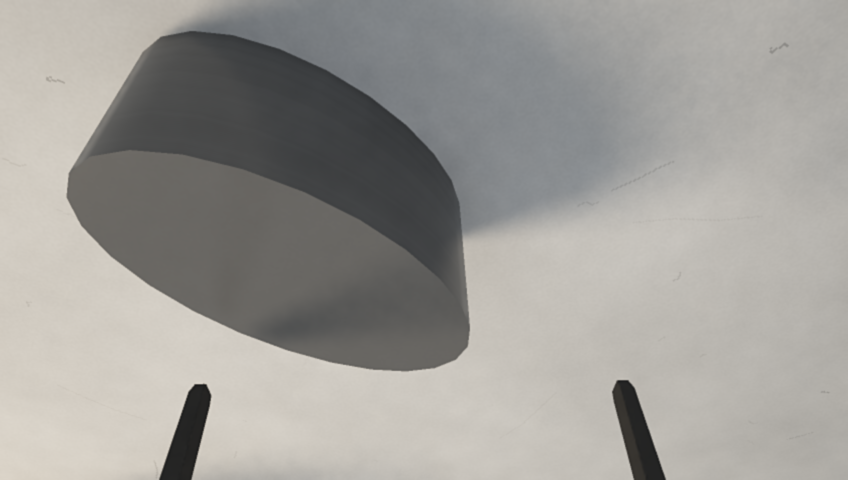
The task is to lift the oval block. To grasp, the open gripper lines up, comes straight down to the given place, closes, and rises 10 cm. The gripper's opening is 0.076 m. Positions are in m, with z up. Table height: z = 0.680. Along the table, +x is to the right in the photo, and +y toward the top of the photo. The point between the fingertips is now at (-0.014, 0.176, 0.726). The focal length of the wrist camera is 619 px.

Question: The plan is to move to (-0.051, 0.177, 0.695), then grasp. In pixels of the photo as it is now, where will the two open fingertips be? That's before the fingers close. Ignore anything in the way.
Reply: (69, 267) and (416, 265)

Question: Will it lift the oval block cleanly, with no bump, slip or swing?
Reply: No.
